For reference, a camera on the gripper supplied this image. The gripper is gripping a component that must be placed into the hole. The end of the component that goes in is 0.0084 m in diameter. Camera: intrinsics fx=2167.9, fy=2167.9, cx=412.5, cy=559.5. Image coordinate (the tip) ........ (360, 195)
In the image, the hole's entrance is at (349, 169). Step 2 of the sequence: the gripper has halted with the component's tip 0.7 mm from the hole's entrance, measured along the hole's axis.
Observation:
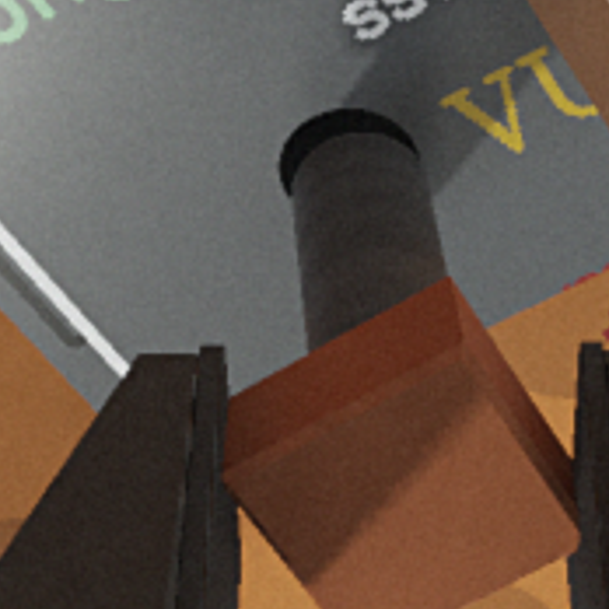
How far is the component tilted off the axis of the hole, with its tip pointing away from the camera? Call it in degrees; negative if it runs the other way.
+7.3

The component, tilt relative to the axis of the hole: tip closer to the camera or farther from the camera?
farther

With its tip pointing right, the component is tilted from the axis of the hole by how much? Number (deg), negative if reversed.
-4.3

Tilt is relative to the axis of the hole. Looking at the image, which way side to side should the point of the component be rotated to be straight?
Right

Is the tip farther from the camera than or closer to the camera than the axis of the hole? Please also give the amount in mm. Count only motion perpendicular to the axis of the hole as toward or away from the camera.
1.4 mm farther

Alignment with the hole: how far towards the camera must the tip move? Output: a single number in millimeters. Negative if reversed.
+1.4
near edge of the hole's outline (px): (350, 108)
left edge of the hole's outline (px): (278, 168)
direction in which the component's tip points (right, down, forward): [-0.09, -0.60, 0.80]
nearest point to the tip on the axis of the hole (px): (349, 176)
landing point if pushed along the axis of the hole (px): (360, 188)
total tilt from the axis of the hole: 8.5°
